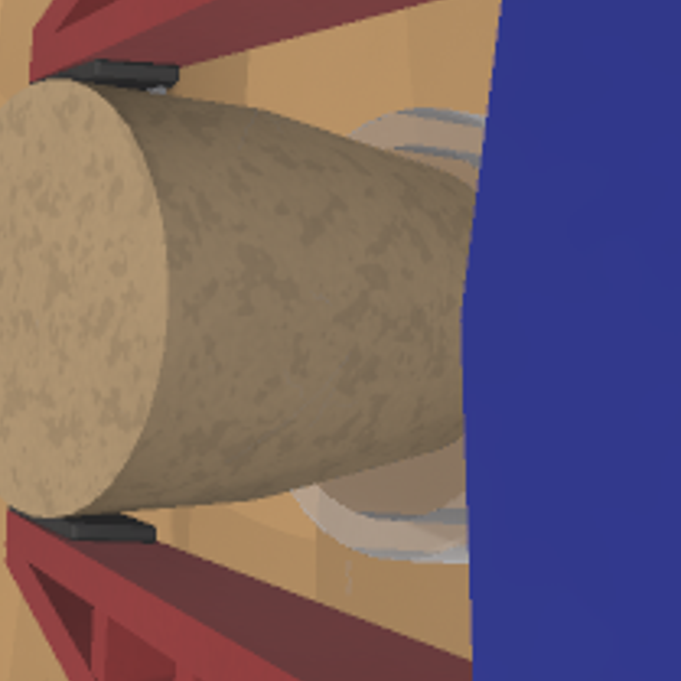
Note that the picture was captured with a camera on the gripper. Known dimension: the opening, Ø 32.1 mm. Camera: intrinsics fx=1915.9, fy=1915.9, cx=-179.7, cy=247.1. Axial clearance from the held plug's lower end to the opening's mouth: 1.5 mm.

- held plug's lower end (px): x=408, y=309
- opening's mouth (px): x=392, y=331
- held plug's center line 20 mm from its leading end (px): x=211, y=303
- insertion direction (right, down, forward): [0.90, 0.11, 0.41]
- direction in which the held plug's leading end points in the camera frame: [0.91, 0.04, 0.42]
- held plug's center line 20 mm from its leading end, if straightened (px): x=212, y=285
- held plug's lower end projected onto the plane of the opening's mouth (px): x=422, y=310
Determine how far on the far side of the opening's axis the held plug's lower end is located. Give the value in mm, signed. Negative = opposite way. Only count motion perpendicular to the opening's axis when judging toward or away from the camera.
-3.3
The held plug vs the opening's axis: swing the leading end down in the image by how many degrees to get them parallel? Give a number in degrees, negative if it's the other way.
4.0
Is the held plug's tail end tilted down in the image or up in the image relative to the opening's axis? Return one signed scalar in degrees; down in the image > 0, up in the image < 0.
4.0
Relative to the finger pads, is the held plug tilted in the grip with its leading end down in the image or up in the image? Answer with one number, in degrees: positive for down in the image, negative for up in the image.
-1.1
